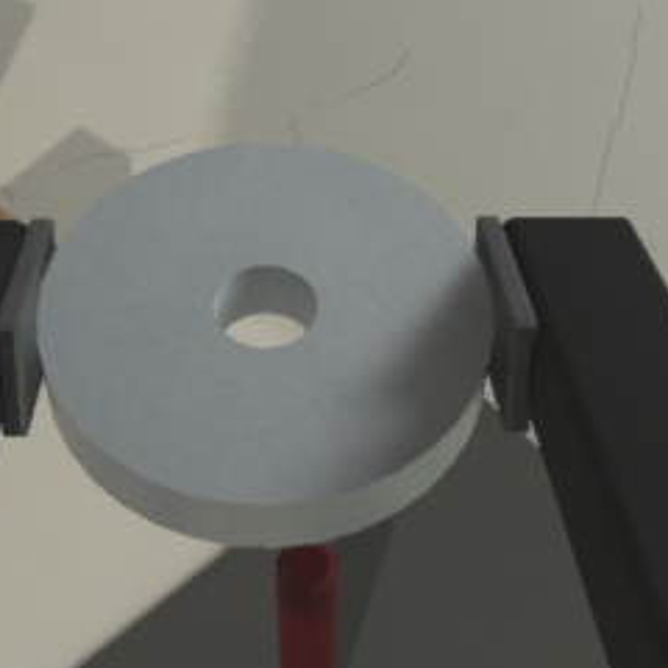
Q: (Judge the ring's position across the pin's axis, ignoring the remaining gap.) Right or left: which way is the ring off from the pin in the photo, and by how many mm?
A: Left, 3.5 mm
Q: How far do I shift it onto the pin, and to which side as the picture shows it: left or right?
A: 3.5 mm to the right
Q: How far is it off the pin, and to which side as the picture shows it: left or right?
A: 3.5 mm to the left
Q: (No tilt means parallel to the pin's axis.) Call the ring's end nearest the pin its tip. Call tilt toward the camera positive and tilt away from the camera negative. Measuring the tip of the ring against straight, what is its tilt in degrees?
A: +4°
